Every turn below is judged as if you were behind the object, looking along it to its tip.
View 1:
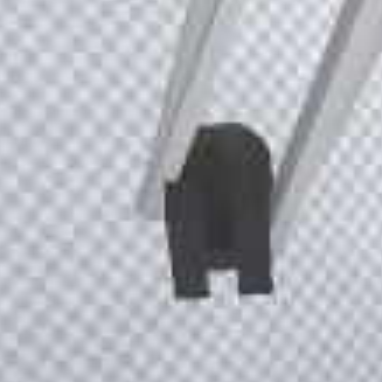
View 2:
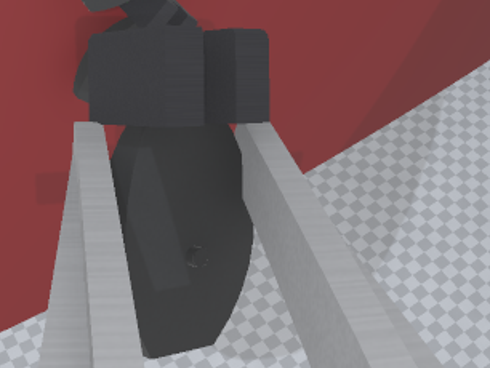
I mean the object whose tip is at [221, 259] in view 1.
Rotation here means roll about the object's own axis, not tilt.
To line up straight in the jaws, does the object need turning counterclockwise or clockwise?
counterclockwise
